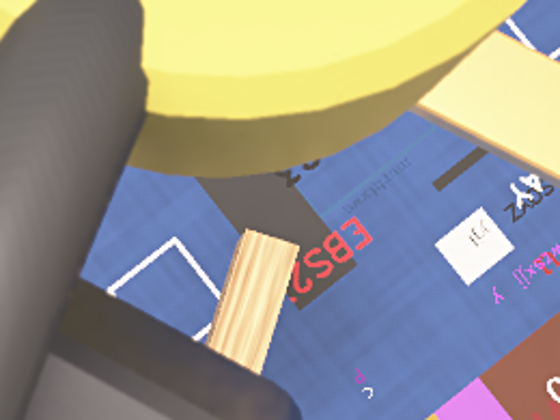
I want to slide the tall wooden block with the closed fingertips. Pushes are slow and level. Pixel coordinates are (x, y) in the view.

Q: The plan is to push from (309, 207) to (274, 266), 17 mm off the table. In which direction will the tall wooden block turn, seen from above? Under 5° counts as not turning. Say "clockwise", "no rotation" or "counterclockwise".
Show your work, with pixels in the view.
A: In the view, it goes mostly down.
The center of mass is at (241, 322).
The push's line passes through the center of mass.
Pushing down, through the center of mass, slides it with almost no turn.
Answer: no rotation
